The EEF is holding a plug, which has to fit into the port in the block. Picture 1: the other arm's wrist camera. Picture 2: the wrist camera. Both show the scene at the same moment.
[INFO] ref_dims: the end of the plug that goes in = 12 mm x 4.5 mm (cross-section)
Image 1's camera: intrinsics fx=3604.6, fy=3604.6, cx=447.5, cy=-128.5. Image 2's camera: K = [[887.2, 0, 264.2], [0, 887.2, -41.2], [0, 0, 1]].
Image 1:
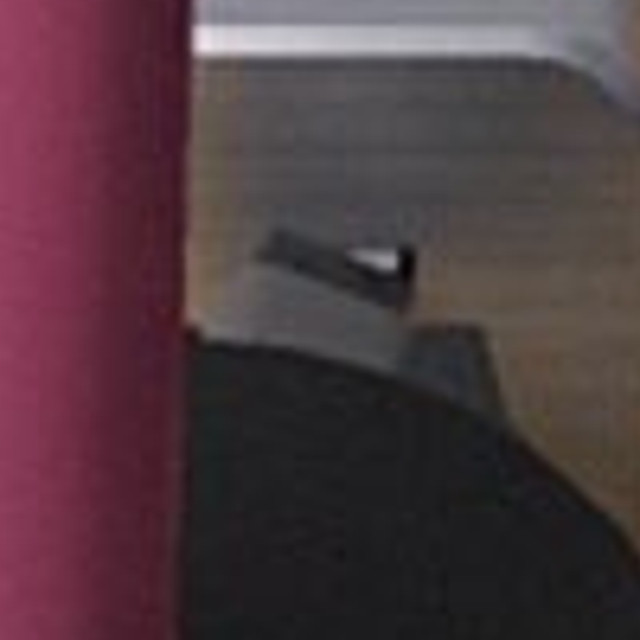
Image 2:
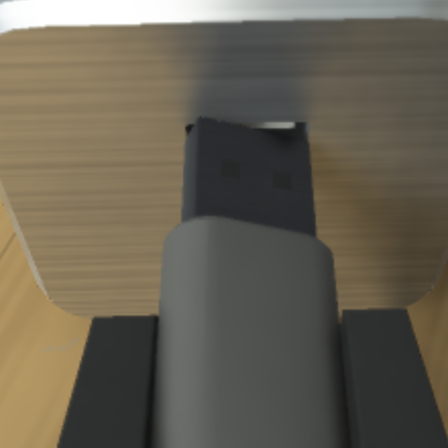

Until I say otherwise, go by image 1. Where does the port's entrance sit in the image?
[335, 274]
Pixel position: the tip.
[334, 276]
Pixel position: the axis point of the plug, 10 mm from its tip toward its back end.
[321, 324]
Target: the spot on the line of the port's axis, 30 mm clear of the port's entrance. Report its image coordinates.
[297, 462]
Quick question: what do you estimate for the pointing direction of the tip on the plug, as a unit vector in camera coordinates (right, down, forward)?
[0.06, -0.24, 0.97]
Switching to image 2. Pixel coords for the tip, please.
[247, 140]
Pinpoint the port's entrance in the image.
[247, 136]
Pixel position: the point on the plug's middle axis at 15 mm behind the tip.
[249, 277]
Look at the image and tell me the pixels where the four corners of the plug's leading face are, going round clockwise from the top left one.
[198, 113], [310, 140], [292, 165], [184, 140]
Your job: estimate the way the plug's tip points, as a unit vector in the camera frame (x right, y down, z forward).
[-0.03, -0.66, 0.75]
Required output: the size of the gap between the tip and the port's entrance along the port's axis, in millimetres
0.5 mm
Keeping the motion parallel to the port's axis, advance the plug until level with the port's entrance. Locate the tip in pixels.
[247, 136]
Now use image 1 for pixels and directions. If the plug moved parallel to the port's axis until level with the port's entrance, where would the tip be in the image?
[334, 274]
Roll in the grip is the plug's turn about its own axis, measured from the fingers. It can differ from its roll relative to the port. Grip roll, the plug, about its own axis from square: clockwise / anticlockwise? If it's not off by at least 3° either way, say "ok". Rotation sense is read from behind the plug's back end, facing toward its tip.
Clockwise
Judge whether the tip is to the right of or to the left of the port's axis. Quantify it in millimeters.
Left, 0.1 mm
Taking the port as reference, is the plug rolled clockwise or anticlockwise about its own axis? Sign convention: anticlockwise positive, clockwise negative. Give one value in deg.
-22.3
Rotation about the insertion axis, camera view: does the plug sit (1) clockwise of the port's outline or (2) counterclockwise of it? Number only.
1
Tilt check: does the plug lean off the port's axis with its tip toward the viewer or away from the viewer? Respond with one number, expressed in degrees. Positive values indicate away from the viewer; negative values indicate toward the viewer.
5.0
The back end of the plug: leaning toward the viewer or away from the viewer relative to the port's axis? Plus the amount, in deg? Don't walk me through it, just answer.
Toward, 5.0°
